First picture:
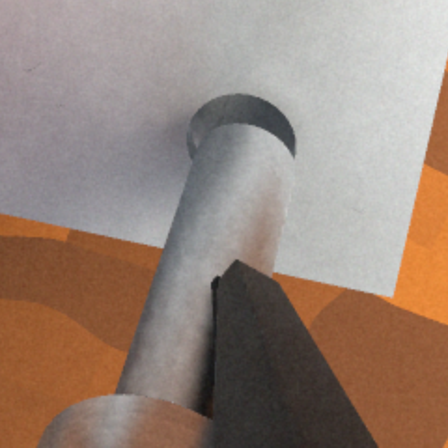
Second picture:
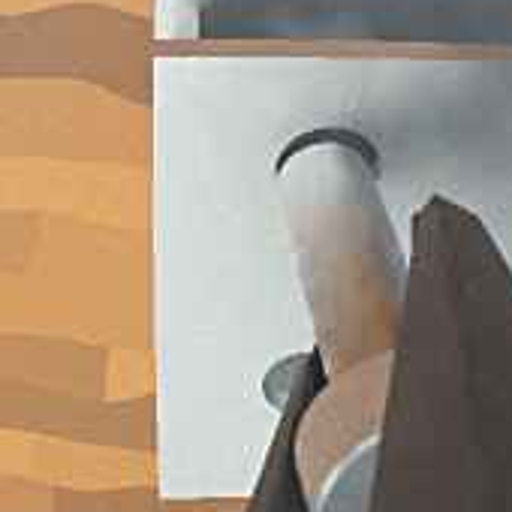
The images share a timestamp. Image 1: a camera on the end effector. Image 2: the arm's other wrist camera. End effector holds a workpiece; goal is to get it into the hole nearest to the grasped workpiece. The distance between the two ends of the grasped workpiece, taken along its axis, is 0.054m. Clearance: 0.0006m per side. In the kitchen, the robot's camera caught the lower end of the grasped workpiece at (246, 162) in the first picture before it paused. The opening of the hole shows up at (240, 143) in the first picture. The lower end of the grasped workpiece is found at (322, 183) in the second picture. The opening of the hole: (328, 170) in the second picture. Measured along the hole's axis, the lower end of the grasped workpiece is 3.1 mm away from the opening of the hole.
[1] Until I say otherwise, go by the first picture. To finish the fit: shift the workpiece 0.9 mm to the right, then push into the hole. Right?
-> No. That move goes the wrong way. Swing the workpiece's back end 4.8° to the right and 8.1° toward the viewer, pivoting on its leading end. Shift the workpiece 0.9 mm to the left. Then guide it straight in.
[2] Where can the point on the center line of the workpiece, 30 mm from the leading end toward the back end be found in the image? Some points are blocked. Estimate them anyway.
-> (189, 360)
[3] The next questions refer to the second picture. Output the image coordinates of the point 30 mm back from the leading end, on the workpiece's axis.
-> (376, 340)
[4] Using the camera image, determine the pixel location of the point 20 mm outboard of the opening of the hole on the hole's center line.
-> (344, 287)
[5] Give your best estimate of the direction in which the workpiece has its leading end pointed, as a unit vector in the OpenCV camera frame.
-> [-0.25, -0.56, 0.79]
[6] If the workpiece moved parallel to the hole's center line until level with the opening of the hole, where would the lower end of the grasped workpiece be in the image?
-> (320, 167)
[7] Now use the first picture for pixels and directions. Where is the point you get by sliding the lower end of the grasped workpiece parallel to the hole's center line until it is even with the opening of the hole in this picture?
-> (248, 148)
